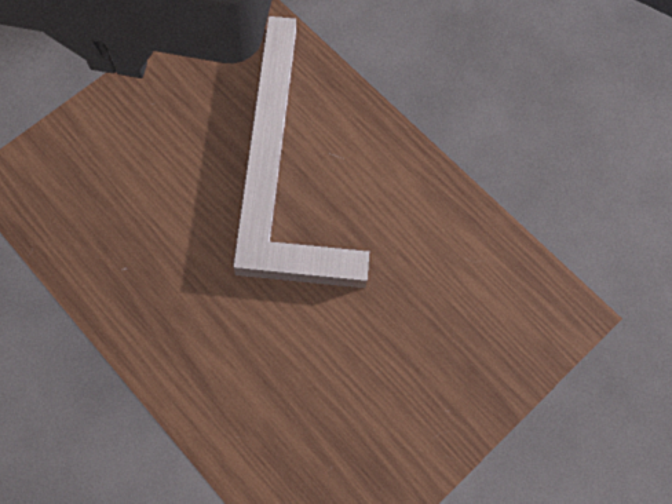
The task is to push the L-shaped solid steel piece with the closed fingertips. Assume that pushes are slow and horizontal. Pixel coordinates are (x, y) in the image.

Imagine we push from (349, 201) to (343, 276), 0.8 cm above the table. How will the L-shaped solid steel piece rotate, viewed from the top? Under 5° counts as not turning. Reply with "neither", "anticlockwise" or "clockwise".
clockwise
